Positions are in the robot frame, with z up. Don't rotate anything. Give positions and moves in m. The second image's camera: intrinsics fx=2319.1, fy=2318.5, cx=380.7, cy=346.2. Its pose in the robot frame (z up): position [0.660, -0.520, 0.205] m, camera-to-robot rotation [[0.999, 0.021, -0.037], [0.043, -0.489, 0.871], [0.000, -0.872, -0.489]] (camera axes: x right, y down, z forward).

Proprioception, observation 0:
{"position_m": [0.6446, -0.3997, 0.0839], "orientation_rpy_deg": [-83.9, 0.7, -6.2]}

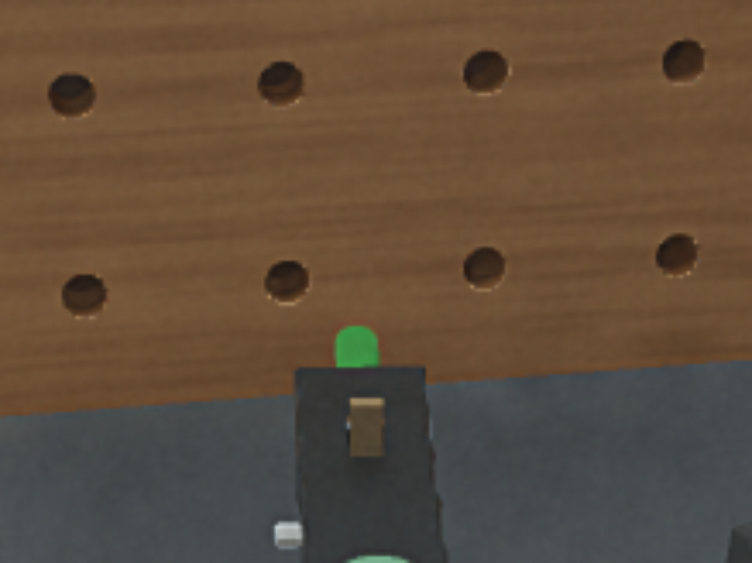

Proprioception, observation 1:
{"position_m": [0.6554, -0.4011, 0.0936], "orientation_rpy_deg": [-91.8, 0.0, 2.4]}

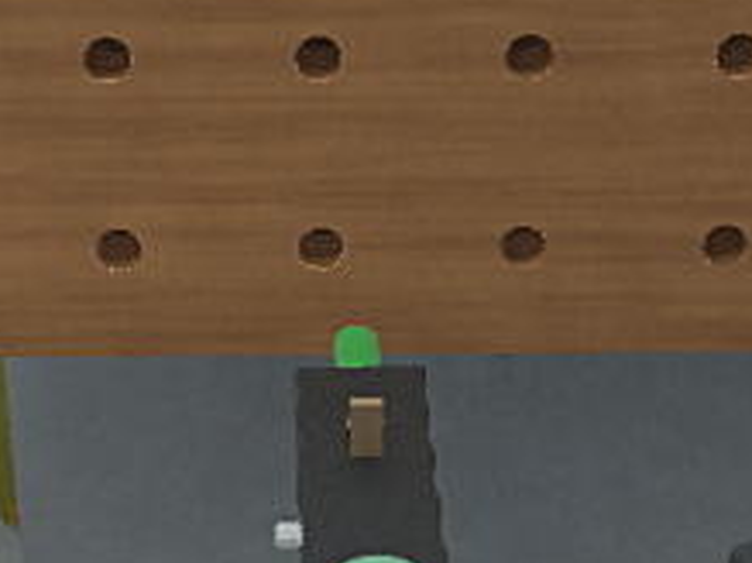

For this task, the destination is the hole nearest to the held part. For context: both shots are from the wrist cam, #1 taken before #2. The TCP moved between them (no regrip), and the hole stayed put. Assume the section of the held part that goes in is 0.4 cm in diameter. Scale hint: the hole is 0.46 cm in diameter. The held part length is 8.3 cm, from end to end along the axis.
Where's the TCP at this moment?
[0.6554, -0.4011, 0.0936]
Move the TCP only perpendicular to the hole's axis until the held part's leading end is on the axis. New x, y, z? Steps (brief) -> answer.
Now at [0.6554, -0.4011, 0.0936]
Move by [-0.0034, -0.0002, -0.0020]
x: 0.6554 - 0.0034 = 0.6520
y: -0.4011 - 0.0002 = -0.4013
z: 0.0936 - 0.0020 = 0.0916
So: [0.6520, -0.4013, 0.0916]
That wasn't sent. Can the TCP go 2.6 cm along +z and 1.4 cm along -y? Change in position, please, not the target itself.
[0.0000, -0.0140, 0.0260]
